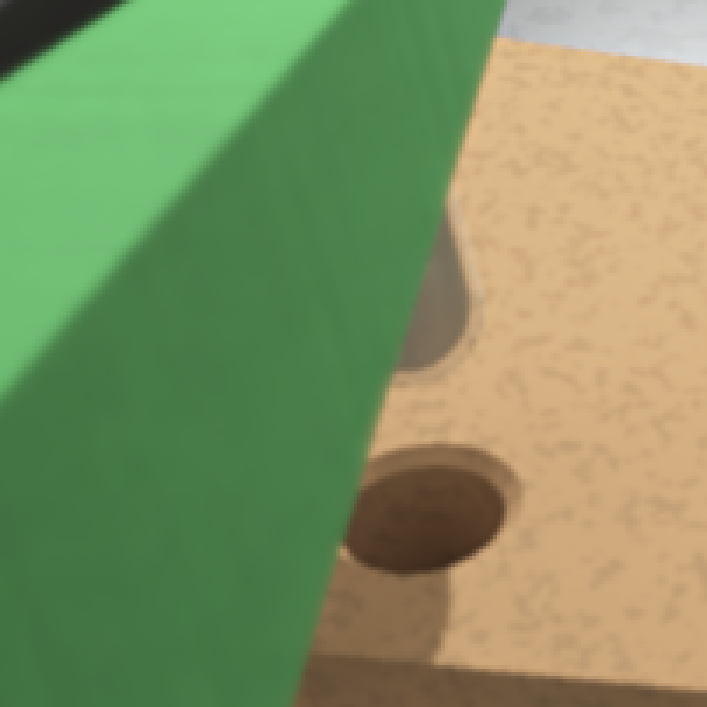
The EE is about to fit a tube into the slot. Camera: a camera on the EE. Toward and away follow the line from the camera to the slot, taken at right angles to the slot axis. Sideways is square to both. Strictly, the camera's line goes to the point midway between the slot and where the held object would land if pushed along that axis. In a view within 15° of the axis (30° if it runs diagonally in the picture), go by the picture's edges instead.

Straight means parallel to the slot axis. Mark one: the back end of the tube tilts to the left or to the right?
left
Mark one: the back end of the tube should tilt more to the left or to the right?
right
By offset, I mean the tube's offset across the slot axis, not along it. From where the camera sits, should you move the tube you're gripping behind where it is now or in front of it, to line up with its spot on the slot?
In front
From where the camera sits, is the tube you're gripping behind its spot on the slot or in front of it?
Behind
